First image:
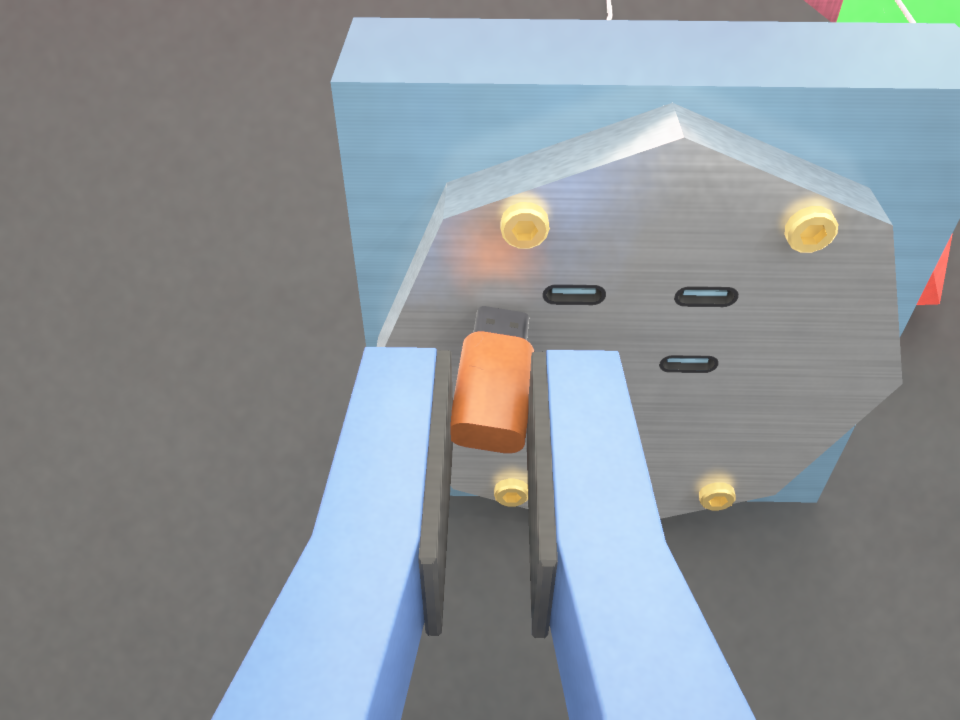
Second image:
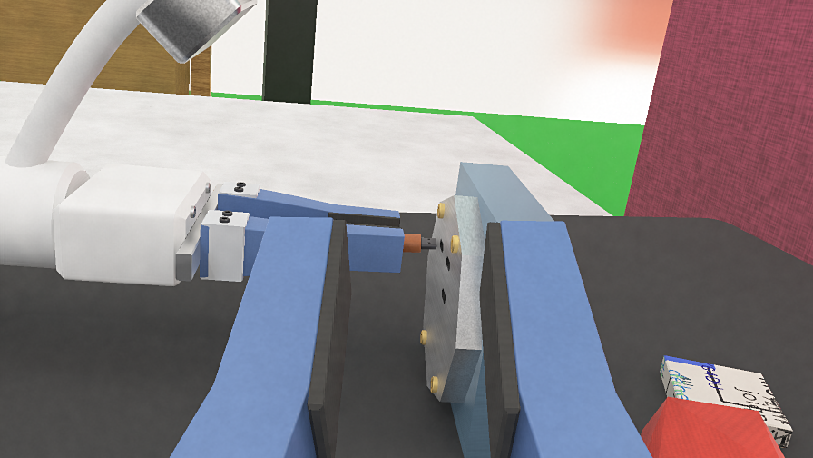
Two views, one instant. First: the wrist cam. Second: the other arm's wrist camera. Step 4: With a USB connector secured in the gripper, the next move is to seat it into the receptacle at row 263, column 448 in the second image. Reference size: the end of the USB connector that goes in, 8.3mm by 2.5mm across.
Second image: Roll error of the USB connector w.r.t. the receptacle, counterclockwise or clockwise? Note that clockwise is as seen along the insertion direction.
clockwise
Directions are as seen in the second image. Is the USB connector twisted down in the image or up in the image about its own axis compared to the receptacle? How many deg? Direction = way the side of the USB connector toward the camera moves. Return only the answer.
6.5 degrees down
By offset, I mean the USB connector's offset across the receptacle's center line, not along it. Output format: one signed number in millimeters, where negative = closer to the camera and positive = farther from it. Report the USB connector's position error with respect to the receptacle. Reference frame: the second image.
30.3
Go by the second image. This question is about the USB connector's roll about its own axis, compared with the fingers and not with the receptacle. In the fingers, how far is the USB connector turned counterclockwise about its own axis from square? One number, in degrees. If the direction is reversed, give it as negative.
-6.3
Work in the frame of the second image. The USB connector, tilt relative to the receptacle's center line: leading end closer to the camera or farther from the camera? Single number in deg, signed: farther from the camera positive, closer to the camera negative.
-6.8
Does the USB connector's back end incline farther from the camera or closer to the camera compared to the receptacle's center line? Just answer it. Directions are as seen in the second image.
farther
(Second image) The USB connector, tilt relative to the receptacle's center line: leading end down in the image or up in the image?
up
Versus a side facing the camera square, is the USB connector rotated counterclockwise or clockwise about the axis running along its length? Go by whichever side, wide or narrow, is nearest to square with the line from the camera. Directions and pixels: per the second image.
clockwise
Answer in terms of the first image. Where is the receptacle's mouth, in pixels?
[706, 296]
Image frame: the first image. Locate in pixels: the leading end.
[503, 313]
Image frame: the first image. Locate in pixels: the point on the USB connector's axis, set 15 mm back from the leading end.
[493, 387]
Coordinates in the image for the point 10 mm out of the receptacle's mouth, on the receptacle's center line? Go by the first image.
[719, 340]
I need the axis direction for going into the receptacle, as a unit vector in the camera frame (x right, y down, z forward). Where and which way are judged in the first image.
[0.02, -0.70, 0.72]
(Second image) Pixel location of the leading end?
[436, 243]
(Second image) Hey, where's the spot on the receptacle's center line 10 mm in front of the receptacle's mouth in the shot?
[424, 261]
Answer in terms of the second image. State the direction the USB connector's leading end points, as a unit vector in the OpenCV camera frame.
[1.00, 0.03, 0.00]
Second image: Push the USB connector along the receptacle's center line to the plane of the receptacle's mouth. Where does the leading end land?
[437, 243]
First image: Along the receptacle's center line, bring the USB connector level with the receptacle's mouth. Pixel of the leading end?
[503, 311]
